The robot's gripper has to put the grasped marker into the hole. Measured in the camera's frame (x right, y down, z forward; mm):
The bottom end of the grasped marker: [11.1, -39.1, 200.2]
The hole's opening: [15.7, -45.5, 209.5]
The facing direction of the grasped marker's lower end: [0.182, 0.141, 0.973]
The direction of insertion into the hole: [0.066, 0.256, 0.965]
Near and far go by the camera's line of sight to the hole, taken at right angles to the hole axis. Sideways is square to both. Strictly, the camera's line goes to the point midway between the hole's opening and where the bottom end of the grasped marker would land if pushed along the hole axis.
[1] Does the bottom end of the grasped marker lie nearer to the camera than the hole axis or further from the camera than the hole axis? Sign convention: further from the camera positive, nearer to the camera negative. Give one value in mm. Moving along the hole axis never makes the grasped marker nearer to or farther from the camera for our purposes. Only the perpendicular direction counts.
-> -9

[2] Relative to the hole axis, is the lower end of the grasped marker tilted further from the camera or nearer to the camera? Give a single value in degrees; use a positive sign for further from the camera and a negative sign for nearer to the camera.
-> 7

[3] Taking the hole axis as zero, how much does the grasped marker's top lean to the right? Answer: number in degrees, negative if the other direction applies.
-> -7

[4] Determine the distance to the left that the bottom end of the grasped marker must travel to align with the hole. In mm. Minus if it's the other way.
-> -4
